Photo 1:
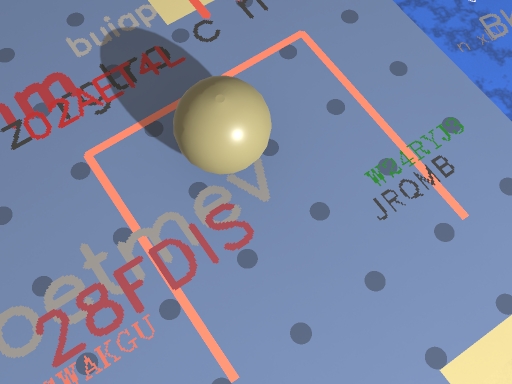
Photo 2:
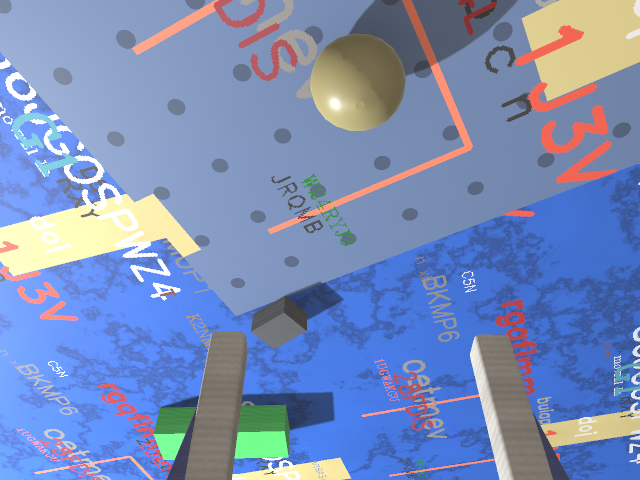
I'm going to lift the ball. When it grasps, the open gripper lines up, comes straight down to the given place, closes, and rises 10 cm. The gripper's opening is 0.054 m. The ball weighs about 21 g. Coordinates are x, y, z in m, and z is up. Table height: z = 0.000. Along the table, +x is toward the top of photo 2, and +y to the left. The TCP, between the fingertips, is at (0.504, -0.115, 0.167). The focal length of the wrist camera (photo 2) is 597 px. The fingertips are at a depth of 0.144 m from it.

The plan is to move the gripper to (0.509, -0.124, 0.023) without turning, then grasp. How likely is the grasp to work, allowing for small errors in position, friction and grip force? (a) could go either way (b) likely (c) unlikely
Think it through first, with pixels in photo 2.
Open fingertips: (302, 72) and (430, 73)
Their height above the table: 0.023 m
Way in: clear.
The fingers overlap it by 0.017 m from their tips.
Width at the pads: 0.039 m
Once gripped, the pads press on it about 15° from head-on.
Weight: about 21 g
Center of mass: (357, 83), 0.006 m horizontally from the middle of where it's gripped
The pads can hold that.
Answer: b

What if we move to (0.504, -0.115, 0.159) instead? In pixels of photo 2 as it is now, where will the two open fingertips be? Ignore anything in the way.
(250, 317) and (465, 319)

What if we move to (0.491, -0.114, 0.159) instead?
(250, 351) and (454, 353)

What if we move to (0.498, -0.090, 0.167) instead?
(146, 358) and (365, 360)

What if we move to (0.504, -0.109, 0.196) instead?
(201, 452) and (467, 455)

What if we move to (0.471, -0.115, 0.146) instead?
(262, 360) and (440, 361)

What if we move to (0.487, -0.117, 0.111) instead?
(273, 246) and (436, 248)

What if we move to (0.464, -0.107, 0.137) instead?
(239, 350) and (407, 352)
